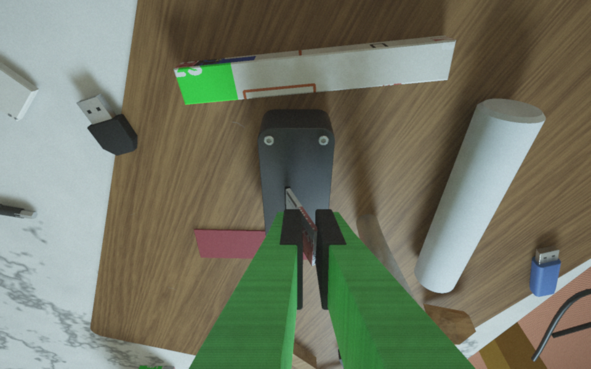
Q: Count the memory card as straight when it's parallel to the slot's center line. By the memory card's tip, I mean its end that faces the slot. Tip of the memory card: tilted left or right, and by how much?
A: Left by 24°
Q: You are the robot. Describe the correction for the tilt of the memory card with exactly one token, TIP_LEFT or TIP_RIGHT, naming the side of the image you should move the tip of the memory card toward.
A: TIP_RIGHT
